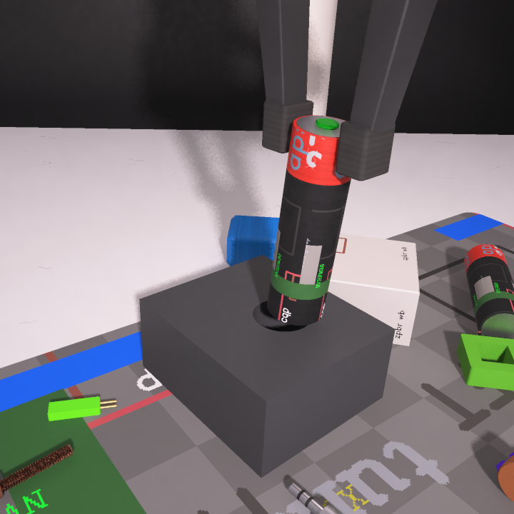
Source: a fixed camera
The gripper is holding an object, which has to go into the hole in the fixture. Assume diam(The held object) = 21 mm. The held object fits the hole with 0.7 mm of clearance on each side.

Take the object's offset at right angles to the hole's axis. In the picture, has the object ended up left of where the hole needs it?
No

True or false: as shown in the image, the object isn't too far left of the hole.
True

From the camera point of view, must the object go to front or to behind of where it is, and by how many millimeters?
To behind, 3.0 mm

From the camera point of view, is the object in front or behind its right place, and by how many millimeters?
In front, 3.0 mm

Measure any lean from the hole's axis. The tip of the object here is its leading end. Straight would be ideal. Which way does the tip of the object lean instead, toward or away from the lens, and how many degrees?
Away from the lens, 4.1°

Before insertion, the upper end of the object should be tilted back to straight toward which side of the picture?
Left
